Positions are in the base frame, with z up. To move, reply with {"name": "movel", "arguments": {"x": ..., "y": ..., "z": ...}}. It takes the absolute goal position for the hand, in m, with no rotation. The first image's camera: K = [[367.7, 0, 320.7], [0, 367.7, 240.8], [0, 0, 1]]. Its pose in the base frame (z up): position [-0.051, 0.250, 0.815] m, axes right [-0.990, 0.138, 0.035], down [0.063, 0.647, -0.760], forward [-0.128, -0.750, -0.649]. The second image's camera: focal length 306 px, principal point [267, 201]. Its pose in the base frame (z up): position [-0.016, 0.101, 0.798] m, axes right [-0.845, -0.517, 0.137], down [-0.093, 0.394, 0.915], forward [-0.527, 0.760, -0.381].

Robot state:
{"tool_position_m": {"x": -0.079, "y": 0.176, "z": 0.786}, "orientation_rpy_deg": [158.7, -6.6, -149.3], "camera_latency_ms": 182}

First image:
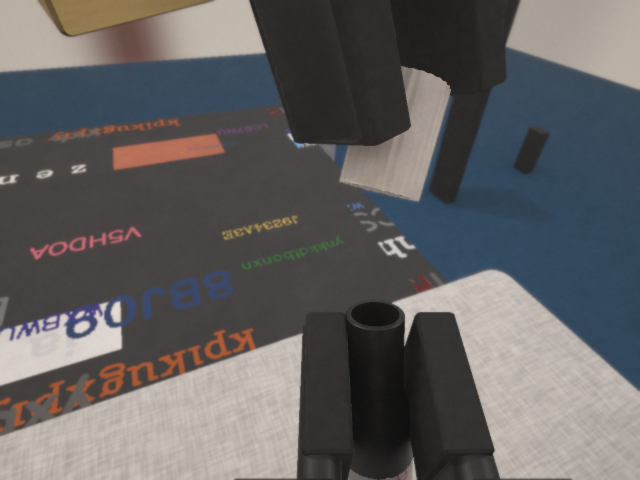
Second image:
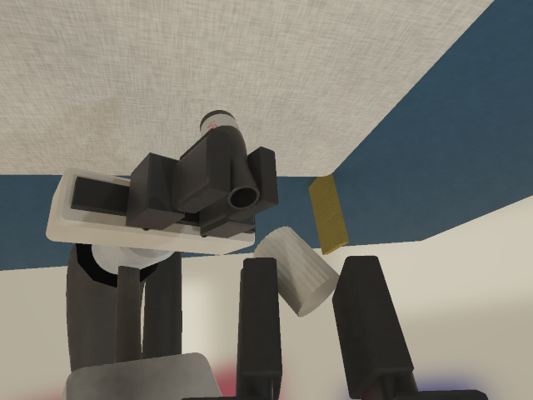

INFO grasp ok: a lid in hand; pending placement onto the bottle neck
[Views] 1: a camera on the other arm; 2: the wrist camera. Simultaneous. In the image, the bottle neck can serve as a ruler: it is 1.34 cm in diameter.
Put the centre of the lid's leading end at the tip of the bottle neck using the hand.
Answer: {"name": "movel", "arguments": {"x": -0.078, "y": 0.190, "z": 0.762}}
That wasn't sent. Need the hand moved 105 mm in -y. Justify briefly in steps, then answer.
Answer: Now at {"x": -0.079, "y": 0.176, "z": 0.786}
Move by {"x": 0.000, "y": -0.105, "z": 0.000}
x: -0.079 + 0.000 = -0.079
y: 0.176 - 0.105 = 0.071
z: 0.786 + 0.000 = 0.786
=> {"name": "movel", "arguments": {"x": -0.079, "y": 0.071, "z": 0.786}}
